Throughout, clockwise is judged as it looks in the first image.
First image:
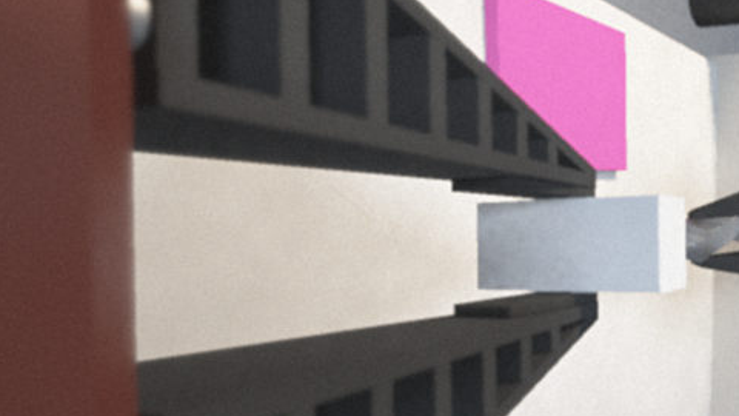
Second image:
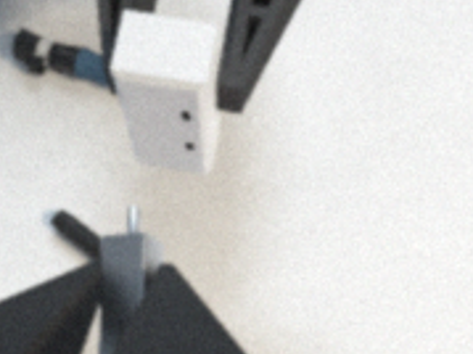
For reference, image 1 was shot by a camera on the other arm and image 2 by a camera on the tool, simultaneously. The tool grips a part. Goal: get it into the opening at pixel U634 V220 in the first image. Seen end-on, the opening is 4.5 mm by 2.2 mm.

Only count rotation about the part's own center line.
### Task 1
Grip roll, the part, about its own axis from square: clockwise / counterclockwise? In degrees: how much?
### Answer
clockwise, 18°
